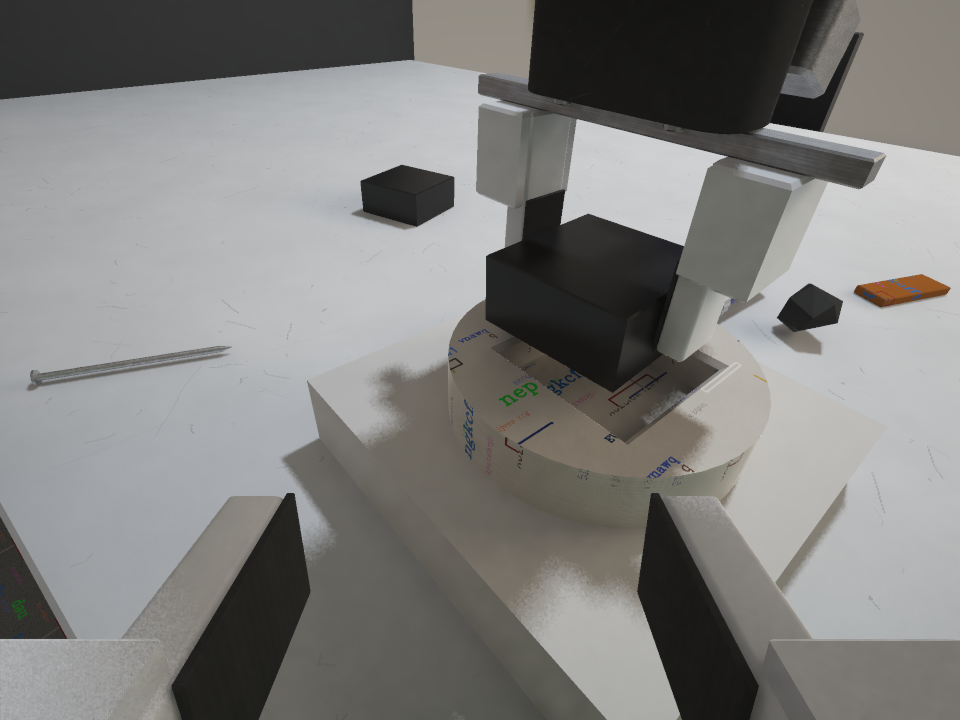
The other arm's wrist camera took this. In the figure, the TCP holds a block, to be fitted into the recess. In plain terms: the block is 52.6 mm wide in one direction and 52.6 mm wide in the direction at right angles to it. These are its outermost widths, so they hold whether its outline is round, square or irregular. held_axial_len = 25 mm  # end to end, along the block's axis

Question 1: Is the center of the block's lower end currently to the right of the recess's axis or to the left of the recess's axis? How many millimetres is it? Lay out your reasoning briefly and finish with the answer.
Bottom at [593, 323], recess at [609, 356]
Gap along the axis ≈ 7.9 mm
Pushed straight in, it lands at [589, 342]
Its miss has a component of 22.4 px left
Scale that way ≈ 2.94 px/mm
Offset = 22.4 / 2.94 = 7.6 mm
Answer: 7.6 mm left
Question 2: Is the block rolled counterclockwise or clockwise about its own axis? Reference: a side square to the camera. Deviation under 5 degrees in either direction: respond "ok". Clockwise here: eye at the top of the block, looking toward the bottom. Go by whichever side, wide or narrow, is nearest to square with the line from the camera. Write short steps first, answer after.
Across its bottom, its midline runs from [537, 295] to [659, 356]
Square to the camera, that would run from [520, 313] to [670, 334]
So it's rolled about 32° clockwise
Answer: clockwise
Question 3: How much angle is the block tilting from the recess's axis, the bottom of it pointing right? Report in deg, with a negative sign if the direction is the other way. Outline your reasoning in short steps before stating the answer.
Bottom at [593, 323]
20 mm back along its center line: [601, 271]
If it were straight, that would be at [604, 271]
The difference has a component of 2.3 px left
At about 3.17 px/mm, that's 2.3 / 3.17 = 0.7 mm
Its top leans asin(0.7 / 20) = 2° that way, so its bottom points right
Answer: +2
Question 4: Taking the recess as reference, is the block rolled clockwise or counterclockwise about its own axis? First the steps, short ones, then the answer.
Across its bottom, its midline runs from [537, 295] to [659, 356]
Matched to the recess, that would run from [539, 294] to [657, 357]
So it's rolled about 3° counterclockwise
Answer: counterclockwise
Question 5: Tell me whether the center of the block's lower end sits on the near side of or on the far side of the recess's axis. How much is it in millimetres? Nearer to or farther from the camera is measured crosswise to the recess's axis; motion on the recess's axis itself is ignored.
6.4 mm to the far side
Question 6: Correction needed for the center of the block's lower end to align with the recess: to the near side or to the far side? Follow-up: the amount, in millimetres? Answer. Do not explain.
6.4 mm to the near side
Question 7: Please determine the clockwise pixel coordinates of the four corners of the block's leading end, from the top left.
[488, 321], [580, 274], [699, 325], [611, 392]
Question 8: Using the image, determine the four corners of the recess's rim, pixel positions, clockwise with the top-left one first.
[498, 348], [597, 300], [721, 365], [626, 437]
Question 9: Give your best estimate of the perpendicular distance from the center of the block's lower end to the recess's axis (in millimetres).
9.9
